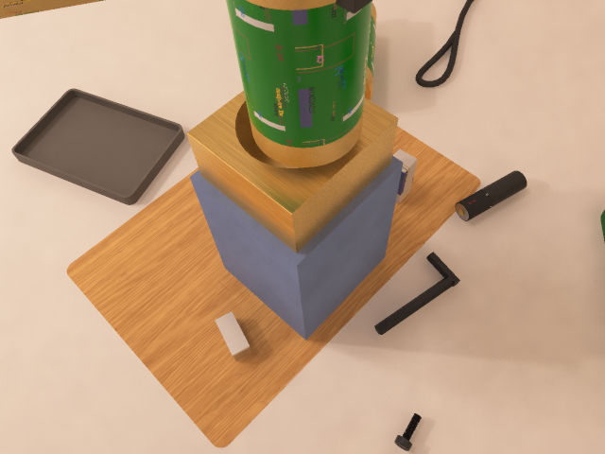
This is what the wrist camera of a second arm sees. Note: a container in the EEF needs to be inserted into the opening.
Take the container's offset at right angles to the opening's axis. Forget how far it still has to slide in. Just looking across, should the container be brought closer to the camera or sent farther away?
farther away

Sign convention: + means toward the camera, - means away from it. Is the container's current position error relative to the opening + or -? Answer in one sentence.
The error is +.

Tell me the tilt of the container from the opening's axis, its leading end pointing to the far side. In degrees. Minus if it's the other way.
1

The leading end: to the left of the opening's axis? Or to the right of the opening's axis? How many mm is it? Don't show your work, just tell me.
Right, 6.6 mm

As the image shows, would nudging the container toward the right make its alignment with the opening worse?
Yes
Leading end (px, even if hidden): [306, 125]
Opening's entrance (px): [294, 120]
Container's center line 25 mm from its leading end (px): [304, 92]
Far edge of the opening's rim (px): [292, 79]
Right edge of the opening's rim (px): [354, 116]
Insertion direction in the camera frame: [0.05, 0.52, 0.85]
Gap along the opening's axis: 5.5 mm
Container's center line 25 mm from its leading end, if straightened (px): [304, 91]
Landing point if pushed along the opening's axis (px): [307, 132]
